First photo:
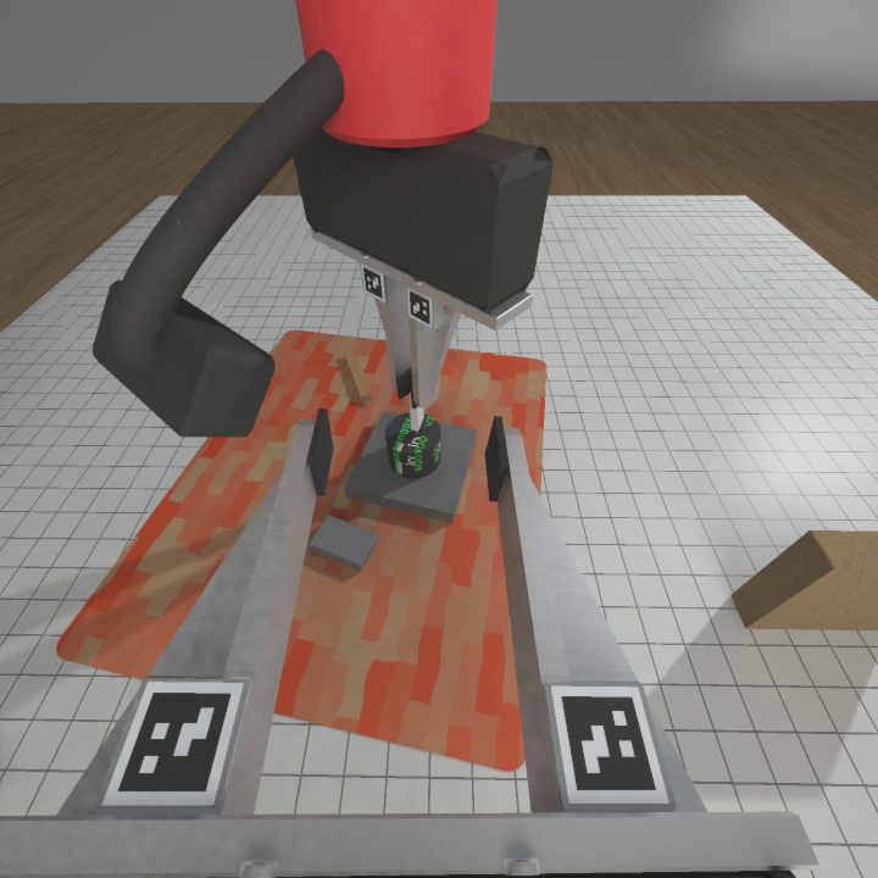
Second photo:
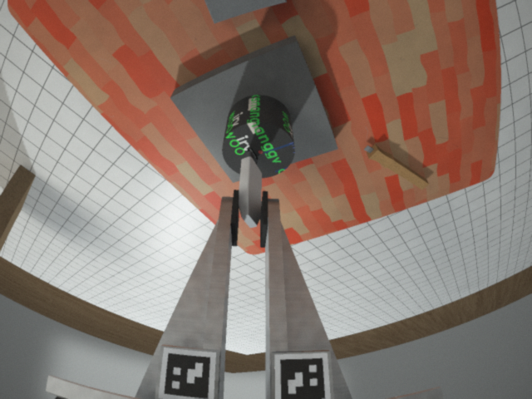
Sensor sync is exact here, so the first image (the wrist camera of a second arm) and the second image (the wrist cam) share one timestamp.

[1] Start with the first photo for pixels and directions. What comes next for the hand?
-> It's lined up and straight, so slide it straight in.

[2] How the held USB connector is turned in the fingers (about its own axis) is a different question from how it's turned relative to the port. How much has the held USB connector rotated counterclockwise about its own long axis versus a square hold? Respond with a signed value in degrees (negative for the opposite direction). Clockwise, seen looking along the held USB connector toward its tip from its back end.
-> 28

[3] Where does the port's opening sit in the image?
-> [417, 432]

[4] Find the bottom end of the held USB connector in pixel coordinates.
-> [417, 430]

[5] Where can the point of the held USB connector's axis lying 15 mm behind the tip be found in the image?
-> [417, 414]

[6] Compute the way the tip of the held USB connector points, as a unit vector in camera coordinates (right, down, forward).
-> [0.00, 0.68, 0.73]

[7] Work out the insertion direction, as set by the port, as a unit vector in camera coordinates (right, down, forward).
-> [0.00, 0.68, 0.73]

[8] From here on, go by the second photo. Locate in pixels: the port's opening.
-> [252, 154]

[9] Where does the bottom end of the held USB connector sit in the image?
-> [252, 156]

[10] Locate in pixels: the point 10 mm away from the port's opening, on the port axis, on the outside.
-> [252, 168]

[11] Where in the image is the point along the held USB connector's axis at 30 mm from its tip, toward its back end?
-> [250, 203]

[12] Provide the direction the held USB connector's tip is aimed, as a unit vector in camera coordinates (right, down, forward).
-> [0.00, -0.75, 0.66]

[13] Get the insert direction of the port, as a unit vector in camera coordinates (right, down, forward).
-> [0.00, -0.75, 0.66]

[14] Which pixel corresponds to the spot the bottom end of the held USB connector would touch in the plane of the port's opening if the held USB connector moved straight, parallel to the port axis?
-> [252, 154]

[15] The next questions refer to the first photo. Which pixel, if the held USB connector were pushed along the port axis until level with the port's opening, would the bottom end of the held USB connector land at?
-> [417, 432]
